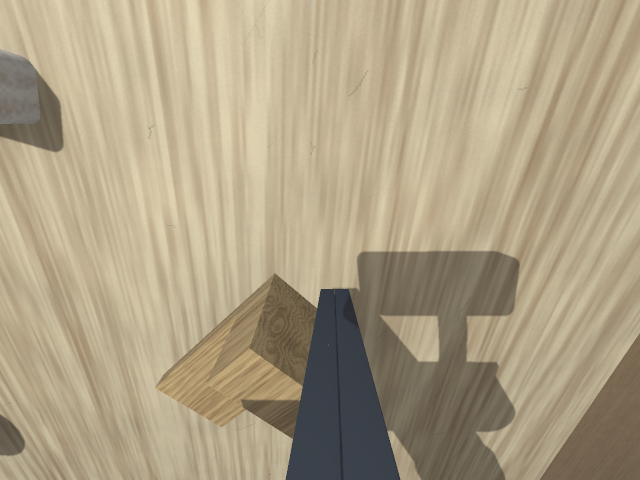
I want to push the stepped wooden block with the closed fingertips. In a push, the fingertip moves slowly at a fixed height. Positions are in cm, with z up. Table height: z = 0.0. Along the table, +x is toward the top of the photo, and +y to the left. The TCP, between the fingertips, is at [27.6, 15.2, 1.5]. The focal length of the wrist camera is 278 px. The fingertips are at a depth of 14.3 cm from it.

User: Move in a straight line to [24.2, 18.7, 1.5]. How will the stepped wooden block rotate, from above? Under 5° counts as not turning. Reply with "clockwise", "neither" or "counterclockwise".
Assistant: neither
